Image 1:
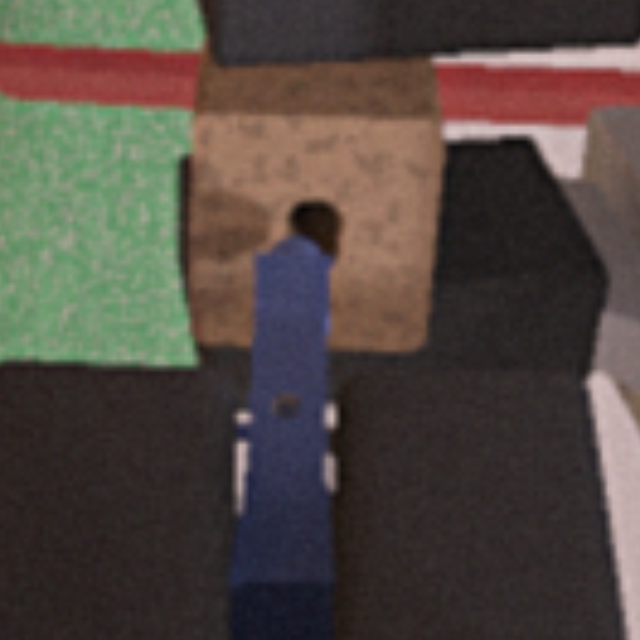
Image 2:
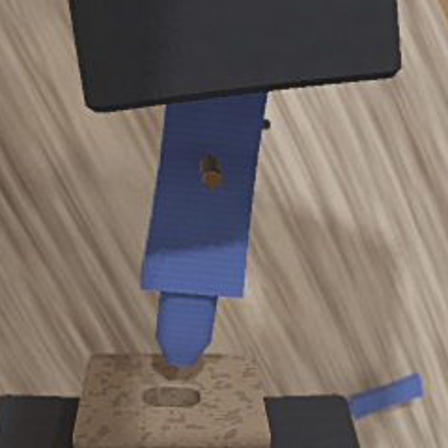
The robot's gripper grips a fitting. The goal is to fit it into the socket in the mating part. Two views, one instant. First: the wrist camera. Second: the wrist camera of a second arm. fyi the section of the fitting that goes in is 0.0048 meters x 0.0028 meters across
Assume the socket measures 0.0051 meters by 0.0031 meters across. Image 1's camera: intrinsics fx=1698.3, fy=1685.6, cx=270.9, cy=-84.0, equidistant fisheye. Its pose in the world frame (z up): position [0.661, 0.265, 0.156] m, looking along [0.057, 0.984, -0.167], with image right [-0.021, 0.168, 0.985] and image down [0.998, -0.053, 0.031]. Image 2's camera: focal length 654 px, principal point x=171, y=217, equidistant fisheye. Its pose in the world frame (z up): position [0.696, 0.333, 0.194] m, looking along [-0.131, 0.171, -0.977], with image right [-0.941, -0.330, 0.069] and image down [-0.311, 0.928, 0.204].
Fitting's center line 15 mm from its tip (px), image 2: x=202, y=196
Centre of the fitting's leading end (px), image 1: x=293, y=255
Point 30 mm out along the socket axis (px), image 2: x=171, y=36
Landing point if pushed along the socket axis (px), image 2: x=179, y=388
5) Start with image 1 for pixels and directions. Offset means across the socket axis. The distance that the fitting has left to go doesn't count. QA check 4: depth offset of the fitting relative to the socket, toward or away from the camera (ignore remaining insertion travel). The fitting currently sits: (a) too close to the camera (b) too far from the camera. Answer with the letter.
a
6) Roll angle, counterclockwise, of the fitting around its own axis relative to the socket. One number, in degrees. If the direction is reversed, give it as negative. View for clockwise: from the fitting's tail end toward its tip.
1
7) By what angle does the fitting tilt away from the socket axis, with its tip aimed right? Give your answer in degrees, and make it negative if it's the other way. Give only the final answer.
0
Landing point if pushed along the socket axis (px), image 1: x=294, y=226
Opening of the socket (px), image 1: x=312, y=237
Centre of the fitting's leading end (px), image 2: x=179, y=362
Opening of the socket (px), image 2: x=171, y=395
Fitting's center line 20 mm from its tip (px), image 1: x=286, y=464
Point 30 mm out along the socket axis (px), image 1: x=311, y=628
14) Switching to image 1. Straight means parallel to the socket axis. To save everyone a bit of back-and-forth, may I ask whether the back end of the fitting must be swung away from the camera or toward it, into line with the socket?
Away
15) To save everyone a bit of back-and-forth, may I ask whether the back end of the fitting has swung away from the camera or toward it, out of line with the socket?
Toward
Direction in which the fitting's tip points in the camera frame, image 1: [0.03, -0.29, 0.96]
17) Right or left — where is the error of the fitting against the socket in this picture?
Left
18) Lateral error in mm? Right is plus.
-1.0 mm
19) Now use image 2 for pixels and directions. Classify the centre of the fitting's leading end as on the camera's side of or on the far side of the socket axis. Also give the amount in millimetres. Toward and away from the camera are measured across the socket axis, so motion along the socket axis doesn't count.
1.1 mm to the far side
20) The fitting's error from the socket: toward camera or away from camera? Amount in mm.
Away from camera, 1.1 mm.
